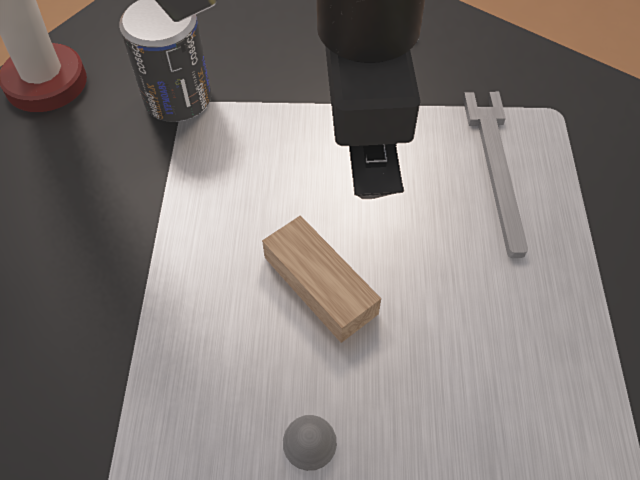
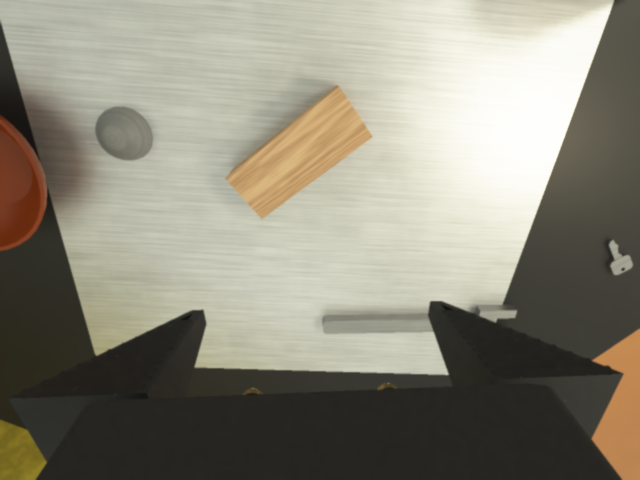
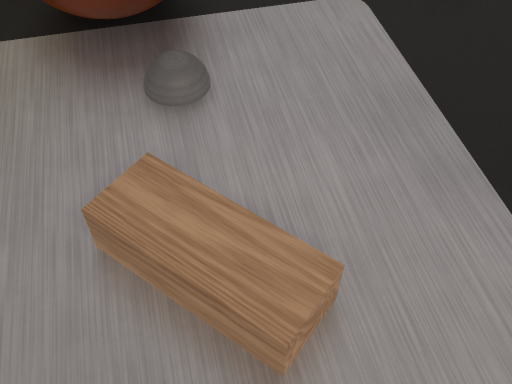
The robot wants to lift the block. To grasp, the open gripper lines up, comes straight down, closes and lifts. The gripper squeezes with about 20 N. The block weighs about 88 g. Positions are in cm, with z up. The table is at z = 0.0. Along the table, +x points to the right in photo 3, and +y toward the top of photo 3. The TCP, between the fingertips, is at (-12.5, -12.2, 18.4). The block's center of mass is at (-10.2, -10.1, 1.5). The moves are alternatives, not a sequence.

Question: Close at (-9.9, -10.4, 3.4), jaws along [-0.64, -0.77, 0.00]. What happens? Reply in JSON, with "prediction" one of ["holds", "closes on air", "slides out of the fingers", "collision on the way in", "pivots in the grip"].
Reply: {"prediction": "closes on air"}

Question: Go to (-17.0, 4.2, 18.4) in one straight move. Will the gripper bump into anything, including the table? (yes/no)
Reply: no

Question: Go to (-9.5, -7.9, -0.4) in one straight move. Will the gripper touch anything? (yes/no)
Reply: yes

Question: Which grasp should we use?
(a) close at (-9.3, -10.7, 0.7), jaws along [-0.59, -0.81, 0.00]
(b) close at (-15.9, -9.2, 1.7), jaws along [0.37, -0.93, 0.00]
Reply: (a)

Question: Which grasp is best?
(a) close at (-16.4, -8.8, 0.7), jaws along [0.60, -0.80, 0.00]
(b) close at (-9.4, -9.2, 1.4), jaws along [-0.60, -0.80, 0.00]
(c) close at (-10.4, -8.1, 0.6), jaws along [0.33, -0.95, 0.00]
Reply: (b)

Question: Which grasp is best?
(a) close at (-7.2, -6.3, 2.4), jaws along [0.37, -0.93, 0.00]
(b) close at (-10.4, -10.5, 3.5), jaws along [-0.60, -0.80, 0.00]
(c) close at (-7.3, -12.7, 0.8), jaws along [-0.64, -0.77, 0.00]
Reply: (c)

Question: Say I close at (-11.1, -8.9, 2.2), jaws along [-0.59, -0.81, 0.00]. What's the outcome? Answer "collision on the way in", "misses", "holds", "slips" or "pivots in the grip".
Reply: holds

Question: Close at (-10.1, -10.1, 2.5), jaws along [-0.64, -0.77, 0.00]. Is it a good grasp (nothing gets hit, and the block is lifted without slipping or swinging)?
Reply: Yes.

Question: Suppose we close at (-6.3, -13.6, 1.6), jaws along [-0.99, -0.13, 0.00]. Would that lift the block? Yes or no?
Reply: No

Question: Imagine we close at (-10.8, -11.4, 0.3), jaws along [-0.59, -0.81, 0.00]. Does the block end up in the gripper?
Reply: Yes
